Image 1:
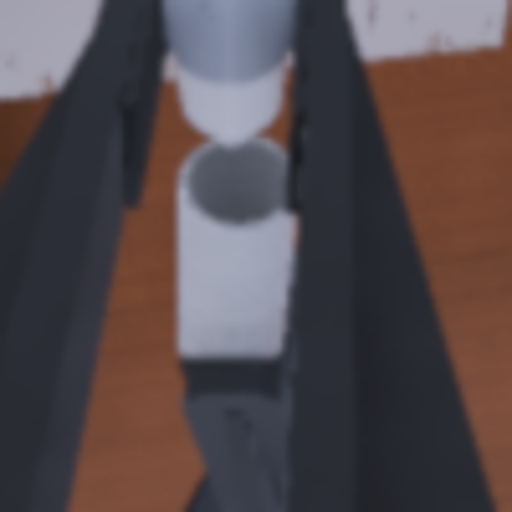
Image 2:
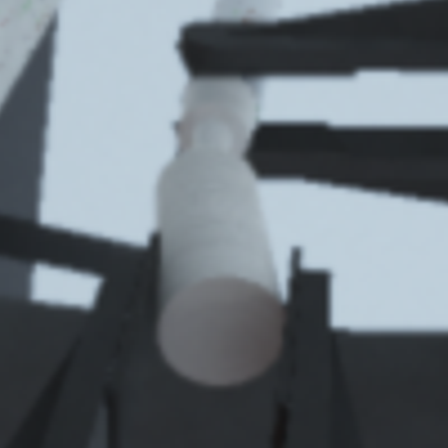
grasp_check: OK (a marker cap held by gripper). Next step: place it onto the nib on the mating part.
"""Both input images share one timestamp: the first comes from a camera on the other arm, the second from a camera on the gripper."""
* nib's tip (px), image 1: (232, 132)
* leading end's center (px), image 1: (240, 180)
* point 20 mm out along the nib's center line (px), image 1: (233, 198)
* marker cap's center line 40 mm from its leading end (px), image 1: (231, 326)
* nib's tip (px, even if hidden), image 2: (206, 158)
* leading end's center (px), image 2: (206, 193)
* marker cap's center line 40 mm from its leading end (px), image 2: (222, 316)
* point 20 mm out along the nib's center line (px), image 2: (192, 209)
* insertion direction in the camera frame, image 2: [-0.04, -0.49, 0.87]
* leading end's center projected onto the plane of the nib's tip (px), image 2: (214, 165)
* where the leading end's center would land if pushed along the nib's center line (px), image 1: (239, 141)
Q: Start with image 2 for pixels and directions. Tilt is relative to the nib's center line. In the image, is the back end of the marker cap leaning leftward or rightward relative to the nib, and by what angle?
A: Rightward, 9°
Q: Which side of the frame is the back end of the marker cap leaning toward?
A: Right
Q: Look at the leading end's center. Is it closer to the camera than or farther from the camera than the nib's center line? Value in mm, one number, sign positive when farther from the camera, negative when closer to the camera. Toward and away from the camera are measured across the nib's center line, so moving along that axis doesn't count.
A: 1
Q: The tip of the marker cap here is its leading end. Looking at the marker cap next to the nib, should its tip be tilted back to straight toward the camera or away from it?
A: Its tip should be tilted back toward the camera.
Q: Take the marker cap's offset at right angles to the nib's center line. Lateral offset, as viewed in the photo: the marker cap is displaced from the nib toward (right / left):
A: Right
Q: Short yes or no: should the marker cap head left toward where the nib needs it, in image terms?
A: Yes
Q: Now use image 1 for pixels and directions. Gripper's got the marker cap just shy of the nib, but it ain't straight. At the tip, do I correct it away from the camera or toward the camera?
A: Toward
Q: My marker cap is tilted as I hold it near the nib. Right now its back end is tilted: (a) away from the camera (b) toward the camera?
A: b
